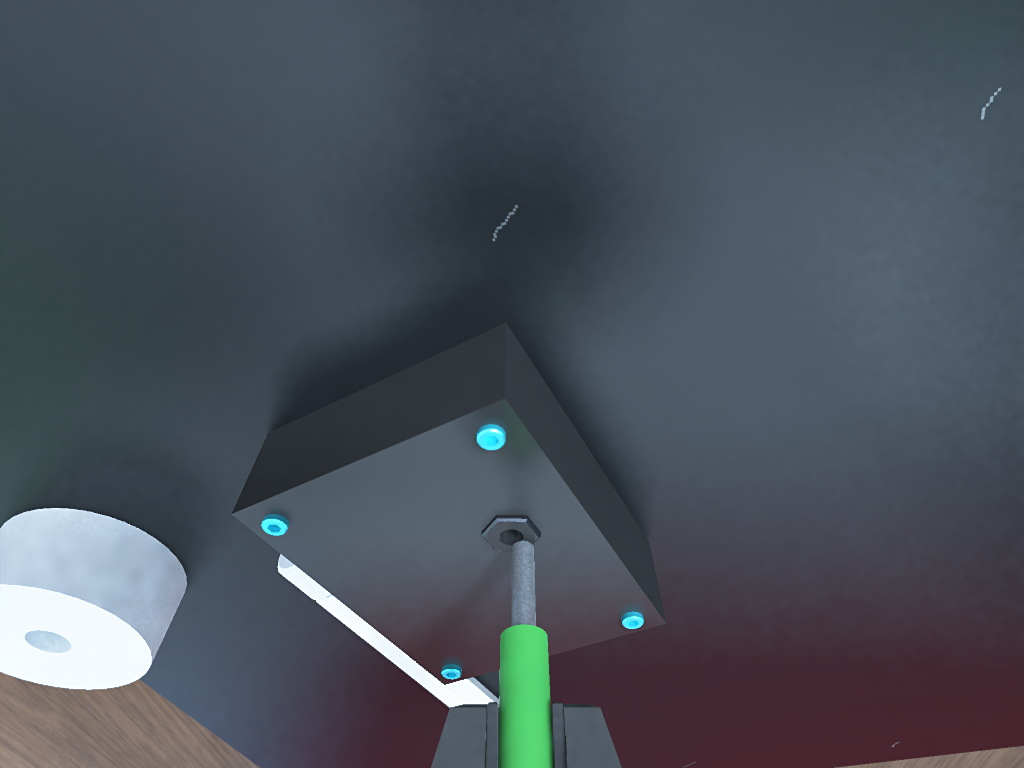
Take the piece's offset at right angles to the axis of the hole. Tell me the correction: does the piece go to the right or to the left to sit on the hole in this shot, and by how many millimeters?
To the left, 2 millimeters

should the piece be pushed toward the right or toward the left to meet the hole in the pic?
toward the left

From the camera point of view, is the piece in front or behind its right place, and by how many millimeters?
Behind, 2 mm
